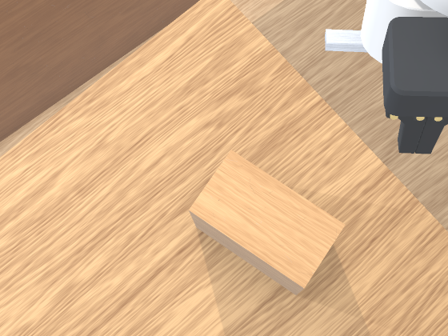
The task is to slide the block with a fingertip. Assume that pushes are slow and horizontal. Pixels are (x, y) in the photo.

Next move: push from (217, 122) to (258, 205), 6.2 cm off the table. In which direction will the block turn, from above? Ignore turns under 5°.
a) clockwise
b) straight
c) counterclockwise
b
